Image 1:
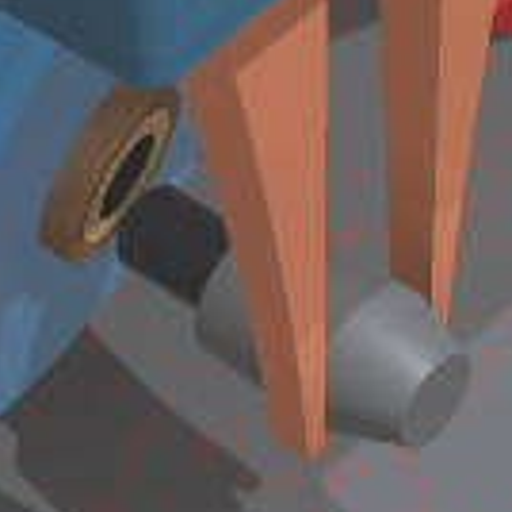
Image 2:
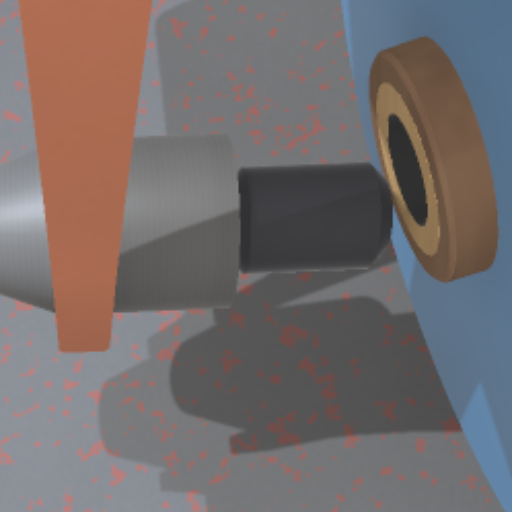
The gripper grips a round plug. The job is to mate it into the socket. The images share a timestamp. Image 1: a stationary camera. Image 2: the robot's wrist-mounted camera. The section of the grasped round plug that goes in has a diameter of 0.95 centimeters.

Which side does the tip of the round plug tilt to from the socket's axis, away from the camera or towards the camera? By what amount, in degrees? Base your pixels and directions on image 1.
16.3 deg away

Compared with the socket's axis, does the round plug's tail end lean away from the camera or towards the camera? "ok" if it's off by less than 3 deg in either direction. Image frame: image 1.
Towards

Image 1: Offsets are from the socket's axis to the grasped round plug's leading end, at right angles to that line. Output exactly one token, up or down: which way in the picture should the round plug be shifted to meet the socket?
up

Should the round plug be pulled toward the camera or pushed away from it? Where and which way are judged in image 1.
pulled

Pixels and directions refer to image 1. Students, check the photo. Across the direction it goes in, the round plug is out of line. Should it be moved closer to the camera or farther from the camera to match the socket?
Closer
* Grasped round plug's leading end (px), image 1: (138, 219)
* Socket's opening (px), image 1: (126, 176)
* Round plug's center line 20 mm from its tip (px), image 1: (297, 316)
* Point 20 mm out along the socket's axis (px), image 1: (305, 279)
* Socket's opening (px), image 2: (407, 170)
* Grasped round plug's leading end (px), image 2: (382, 215)
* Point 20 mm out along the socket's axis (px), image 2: (181, 243)
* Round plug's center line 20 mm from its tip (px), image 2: (159, 224)
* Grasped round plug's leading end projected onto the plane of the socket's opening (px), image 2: (405, 207)
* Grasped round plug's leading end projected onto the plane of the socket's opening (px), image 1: (120, 209)
